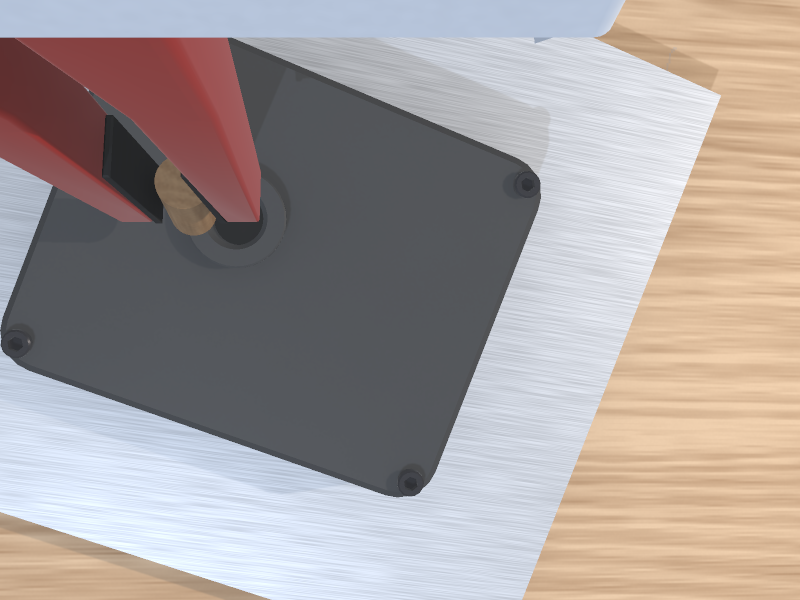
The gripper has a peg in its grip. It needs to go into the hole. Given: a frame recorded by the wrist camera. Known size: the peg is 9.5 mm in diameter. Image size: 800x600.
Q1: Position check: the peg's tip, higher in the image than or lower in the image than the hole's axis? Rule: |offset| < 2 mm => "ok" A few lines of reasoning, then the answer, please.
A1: Tip at (193, 213), hole at (235, 218)
Gap along the axis ≈ 11.0 mm
Pushed straight in, it lands at (199, 215)
Its miss has a component of 2.8 px toward the top of the picture
Scale that way ≈ 4.45 px/mm
Offset = 2.8 / 4.45 = 0.6 mm
Final answer: ok

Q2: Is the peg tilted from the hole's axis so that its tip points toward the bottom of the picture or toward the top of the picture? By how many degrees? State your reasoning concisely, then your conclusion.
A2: Tip at (193, 213)
30 mm back along its center line: (184, 185)
If it were straight, that would be at (173, 207)
The difference has a component of 21.6 px toward the top of the picture
At about 5.71 px/mm, that's 21.6 / 5.71 = 3.8 mm
Its back end leans asin(3.8 / 30) = 7° that way, so its tip points toward the bottom of the picture
Final answer: Down, 7 degrees

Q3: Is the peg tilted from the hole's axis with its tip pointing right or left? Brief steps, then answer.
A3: Tip at (193, 213)
30 mm back along its center line: (184, 185)
If it were straight, that would be at (173, 207)
The difference has a component of 11.4 px right
At about 5.82 px/mm, that's 11.4 / 5.82 = 2.0 mm
Its back end leans asin(2.0 / 30) = 4° that way, so its tip points left
Final answer: Left

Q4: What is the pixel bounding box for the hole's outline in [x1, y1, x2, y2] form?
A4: [208, 191, 263, 245]

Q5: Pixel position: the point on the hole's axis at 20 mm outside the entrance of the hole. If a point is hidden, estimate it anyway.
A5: (228, 215)

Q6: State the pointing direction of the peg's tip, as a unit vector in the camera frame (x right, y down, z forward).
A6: [-0.19, 0.06, 0.98]

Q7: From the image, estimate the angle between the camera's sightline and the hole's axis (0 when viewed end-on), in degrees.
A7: 4 degrees

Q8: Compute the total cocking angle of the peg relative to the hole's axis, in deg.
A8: 8 degrees
